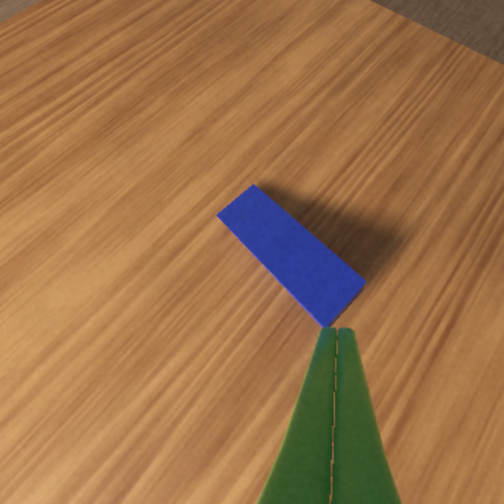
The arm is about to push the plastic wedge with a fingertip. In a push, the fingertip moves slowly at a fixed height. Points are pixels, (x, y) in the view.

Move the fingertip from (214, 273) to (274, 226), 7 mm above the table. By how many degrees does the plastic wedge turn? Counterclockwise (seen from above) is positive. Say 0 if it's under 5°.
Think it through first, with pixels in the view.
In the view, it goes mostly right.
The center of mass is at (300, 263).
The push's line passes above the center of mass.
Pushing right, above the center of mass, turns it clockwise.
Answer: -27
